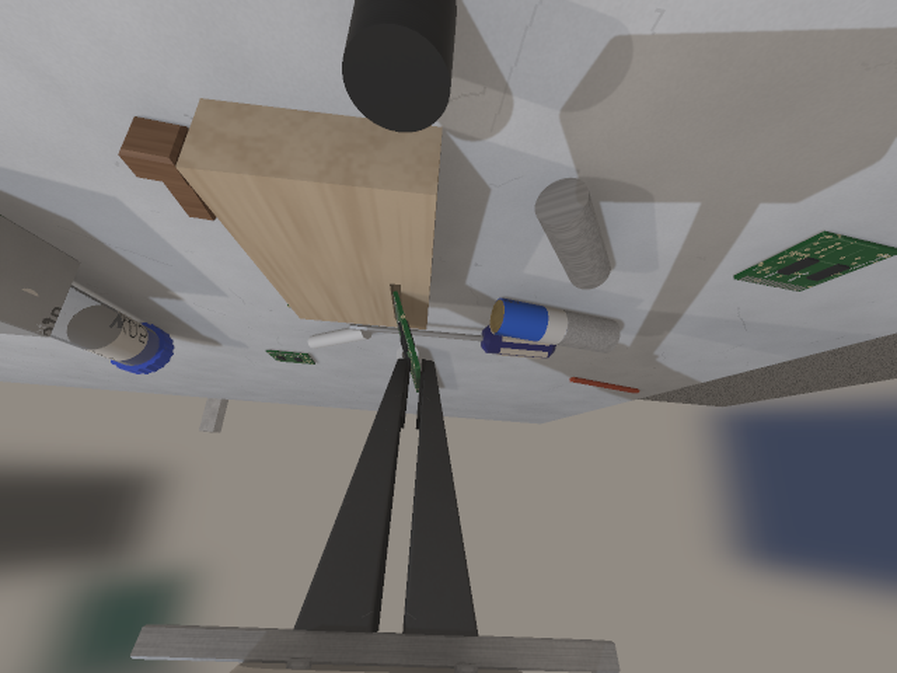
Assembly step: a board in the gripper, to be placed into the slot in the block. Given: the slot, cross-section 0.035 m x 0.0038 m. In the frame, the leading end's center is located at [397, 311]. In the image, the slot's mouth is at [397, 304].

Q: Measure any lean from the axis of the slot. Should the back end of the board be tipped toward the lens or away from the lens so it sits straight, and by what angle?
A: Away from the lens, 6°

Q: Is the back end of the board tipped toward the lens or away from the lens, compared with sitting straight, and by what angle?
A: Toward the lens, 6°

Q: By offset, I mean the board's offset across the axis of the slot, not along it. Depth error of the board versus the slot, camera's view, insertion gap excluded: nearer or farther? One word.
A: farther
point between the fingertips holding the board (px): [416, 364]
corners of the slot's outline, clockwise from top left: [389, 283], [400, 284], [403, 321], [395, 320]
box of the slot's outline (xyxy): [389, 283, 403, 321]
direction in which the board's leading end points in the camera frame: [-0.30, -0.90, 0.31]
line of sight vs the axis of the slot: 66 degrees
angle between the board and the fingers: 27 degrees
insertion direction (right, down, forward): [0.06, -0.95, 0.30]
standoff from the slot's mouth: 1.3 mm
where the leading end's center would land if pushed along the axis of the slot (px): [397, 308]
